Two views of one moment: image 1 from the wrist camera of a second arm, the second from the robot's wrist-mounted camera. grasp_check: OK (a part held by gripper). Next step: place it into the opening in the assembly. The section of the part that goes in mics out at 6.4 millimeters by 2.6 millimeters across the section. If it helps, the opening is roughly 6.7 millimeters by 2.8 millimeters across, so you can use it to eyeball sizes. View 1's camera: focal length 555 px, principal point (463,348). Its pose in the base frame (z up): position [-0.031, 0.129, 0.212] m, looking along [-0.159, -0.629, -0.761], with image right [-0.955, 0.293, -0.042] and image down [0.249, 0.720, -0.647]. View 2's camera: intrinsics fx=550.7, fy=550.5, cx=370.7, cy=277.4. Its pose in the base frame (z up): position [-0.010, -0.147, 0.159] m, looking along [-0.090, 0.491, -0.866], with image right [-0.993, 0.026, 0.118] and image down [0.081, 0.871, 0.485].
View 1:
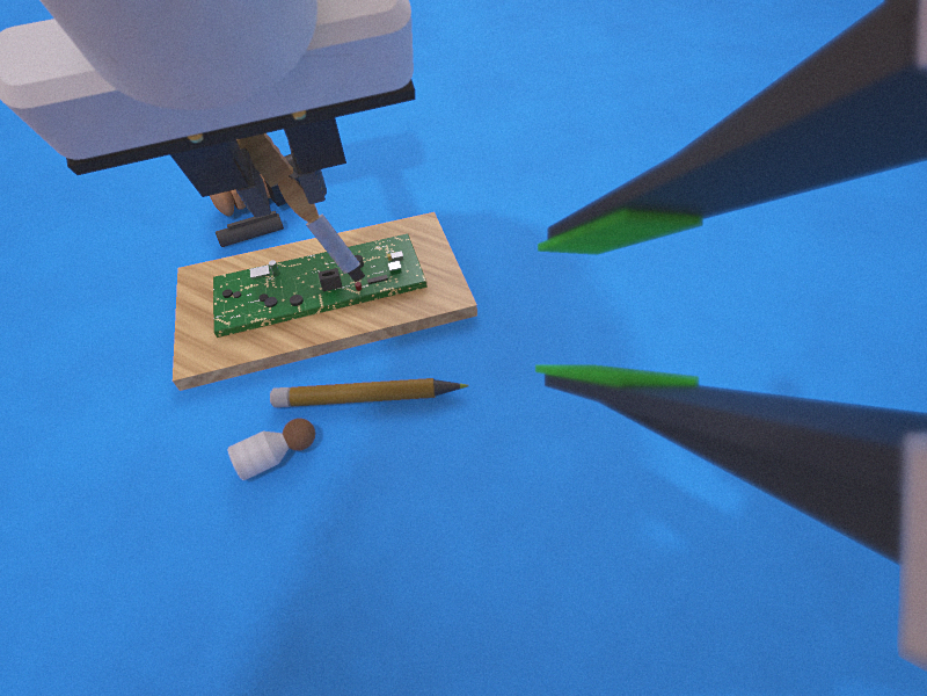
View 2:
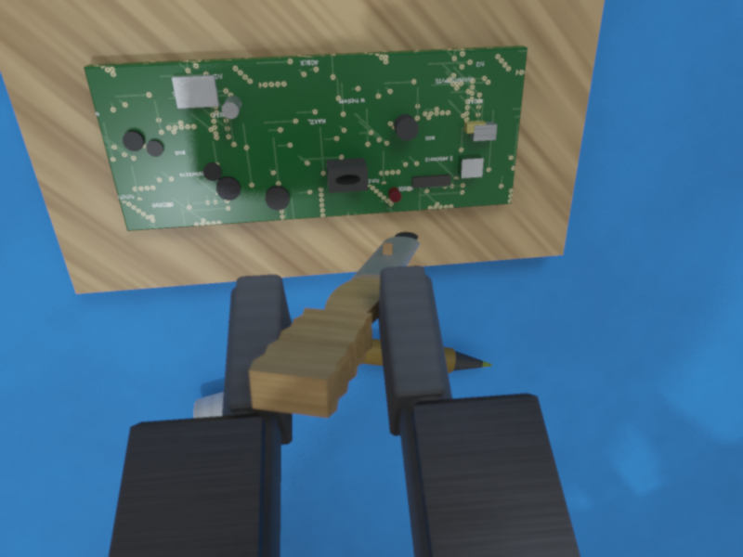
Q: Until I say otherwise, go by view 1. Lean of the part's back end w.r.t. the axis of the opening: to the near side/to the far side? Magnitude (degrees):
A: Far side, 11°

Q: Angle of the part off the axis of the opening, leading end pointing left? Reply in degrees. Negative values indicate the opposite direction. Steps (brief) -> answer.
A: Leading end at (360,278)
50 mm back along its center line: (297,197)
If it were straight, that would be at (338,192)
The difference has a component of 41.2 px left
At about 2.34 px/mm, that's 41.2 / 2.34 = 17.6 mm
Its back end leans asin(17.6 / 50) = 21° that way, so its leading end points right
Answer: -21

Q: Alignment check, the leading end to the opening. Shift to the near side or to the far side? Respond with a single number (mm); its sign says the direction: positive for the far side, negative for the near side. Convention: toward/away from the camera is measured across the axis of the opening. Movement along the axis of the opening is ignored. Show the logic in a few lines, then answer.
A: View 1: leading end at (360,278), opening at (328,273)
View 2: leading end at (407,236), opening at (348,180)
Let g be the gap along the axis, d the offset away from view 1's camera, and s the offset to the right in view 1
s ≈ 14.5 mm
In view 1 it looks -6.3 mm out along the axis: 0.77 g + 0.64 d - 0.02 s = -6.3
In view 2 it looks 18.1 mm out along the axis: 0.34 g - 0.93 d + 0.16 s = 18.1
Solving: g = 4.8 mm, d = -15.2 mm
Answer: 15.2

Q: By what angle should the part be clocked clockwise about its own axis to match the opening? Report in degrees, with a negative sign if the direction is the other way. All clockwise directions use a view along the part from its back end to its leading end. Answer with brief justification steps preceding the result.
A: Across its leading end, its midline runs from (354,282) to (365,275)
Matched to the opening, that would run from (354,282) to (365,275)
So it's rolled about 0°
Answer: 0
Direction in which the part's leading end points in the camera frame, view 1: [0.43, 0.63, 0.65]
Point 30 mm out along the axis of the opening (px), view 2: (359,226)
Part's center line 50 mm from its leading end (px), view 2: (356,304)
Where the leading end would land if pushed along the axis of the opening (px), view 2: (403,228)
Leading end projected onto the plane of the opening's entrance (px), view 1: (361,286)

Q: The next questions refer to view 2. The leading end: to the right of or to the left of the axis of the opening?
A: Right

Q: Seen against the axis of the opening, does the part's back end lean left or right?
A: Left

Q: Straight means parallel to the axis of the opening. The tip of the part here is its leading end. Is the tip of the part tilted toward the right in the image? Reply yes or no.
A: yes
